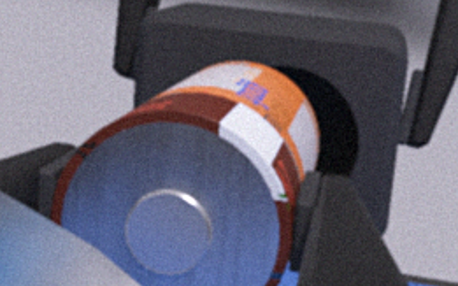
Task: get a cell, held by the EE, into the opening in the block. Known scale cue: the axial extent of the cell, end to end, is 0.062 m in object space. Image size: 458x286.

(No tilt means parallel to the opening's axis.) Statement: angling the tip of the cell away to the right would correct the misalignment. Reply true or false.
true

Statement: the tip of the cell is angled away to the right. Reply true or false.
false

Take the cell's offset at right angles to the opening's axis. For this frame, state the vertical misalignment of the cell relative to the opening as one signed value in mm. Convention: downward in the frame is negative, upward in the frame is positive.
+2.8 mm

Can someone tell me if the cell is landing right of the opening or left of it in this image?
It's landing left of it.

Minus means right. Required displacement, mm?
-7.5 mm

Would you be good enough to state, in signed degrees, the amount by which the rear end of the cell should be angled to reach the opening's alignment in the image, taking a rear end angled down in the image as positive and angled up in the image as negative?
+2°

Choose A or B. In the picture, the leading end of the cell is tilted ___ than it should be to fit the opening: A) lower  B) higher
A
